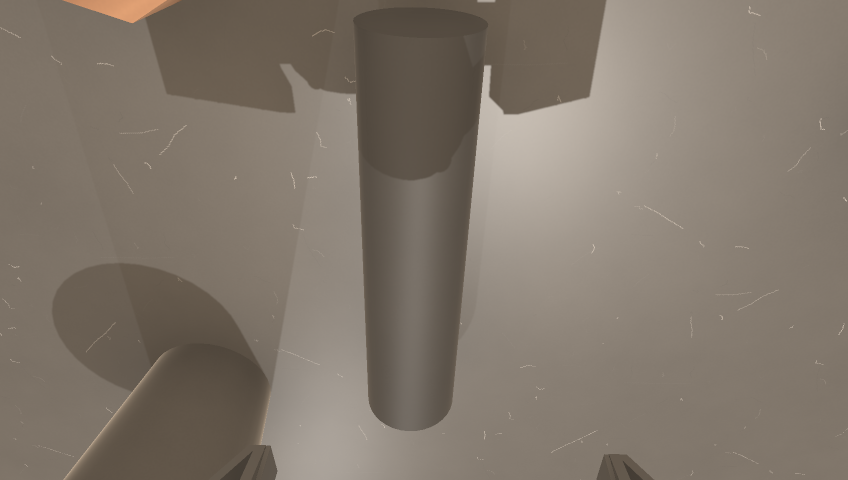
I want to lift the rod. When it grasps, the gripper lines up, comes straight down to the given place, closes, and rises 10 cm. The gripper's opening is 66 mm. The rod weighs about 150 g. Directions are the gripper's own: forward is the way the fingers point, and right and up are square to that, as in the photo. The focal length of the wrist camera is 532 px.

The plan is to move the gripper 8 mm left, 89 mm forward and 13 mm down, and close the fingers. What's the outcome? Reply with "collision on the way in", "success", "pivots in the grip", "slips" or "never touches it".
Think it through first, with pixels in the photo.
Open fingertips: (322, 253) and (508, 256)
Their height above the table: 19 mm
Way in: clear.
The fingers overlap it by 18 mm from their tips.
Width at the pads: 36 mm
Once gripped, the pads press on it about 5° from head-on.
Weight: about 150 g
Center of mass: (414, 251), 2 mm horizontally from the middle of where it's gripped
The pads can hold that.
Answer: success

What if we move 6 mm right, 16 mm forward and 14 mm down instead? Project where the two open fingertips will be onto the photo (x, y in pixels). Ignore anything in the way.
(326, 434) and (599, 441)

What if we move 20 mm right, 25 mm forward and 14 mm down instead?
(387, 405) and (646, 411)

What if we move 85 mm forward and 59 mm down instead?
(354, 352) and (520, 356)
